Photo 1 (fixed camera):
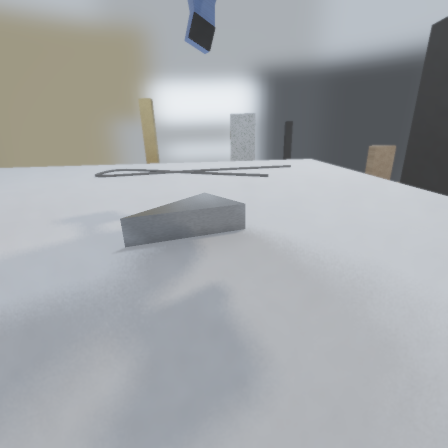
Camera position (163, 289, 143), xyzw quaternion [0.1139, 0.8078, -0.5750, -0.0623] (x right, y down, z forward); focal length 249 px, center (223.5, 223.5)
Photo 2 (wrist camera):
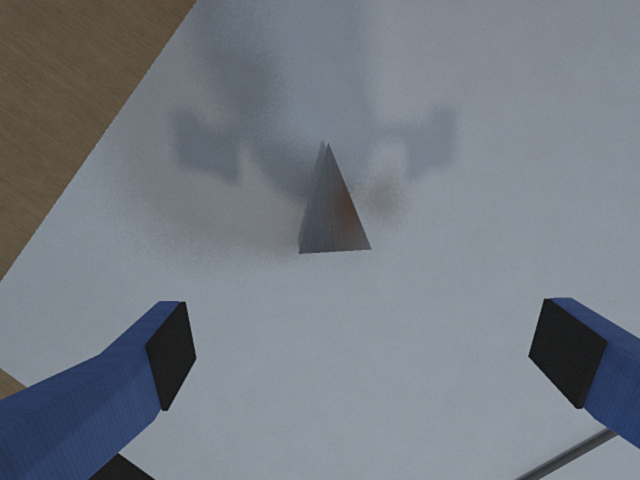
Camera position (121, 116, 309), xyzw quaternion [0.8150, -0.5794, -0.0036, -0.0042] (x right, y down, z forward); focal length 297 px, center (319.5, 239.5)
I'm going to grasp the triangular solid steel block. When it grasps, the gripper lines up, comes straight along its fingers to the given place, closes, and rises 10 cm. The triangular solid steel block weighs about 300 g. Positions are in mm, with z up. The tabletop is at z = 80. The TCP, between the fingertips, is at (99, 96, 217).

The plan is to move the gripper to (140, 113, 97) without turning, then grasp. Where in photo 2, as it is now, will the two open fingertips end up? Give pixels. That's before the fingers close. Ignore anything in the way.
(262, 218) and (410, 216)

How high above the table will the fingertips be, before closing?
17 mm

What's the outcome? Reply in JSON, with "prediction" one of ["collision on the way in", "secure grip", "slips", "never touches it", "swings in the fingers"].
{"prediction": "secure grip"}

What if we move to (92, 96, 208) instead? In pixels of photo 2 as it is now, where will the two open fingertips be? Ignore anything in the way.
(196, 342) and (508, 340)

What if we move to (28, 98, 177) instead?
(175, 453) and (413, 452)
